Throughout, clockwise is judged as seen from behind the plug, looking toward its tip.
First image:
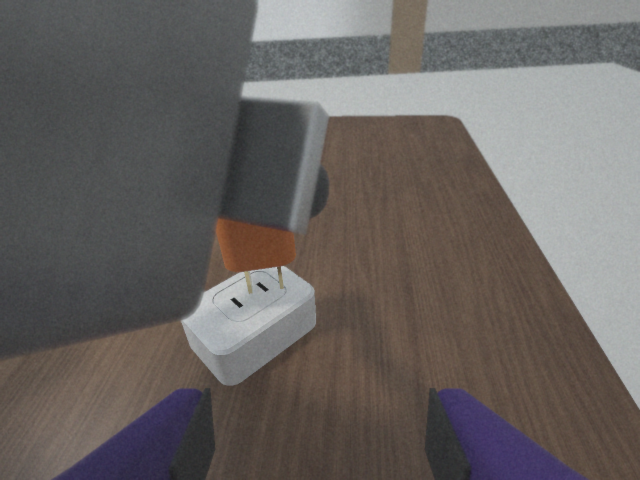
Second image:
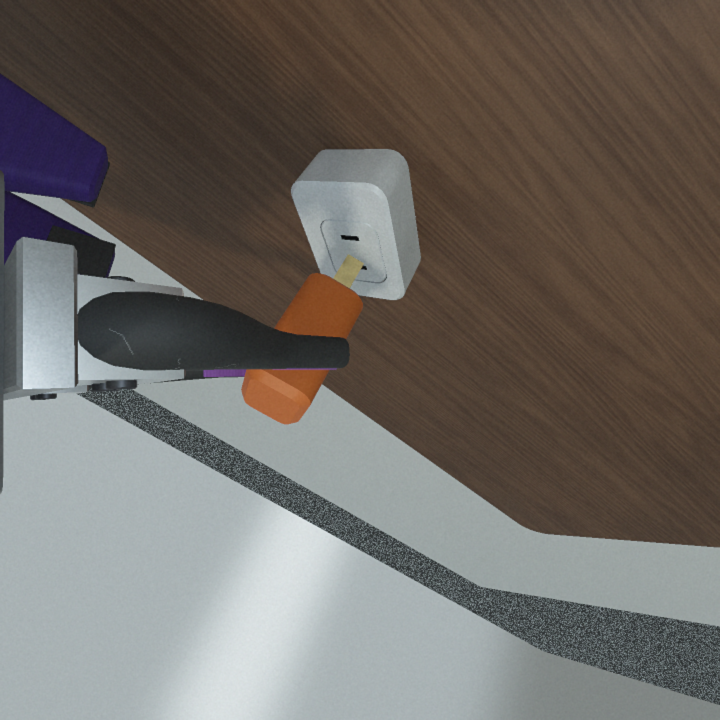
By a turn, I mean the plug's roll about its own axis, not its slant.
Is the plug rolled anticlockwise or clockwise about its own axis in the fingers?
Anticlockwise
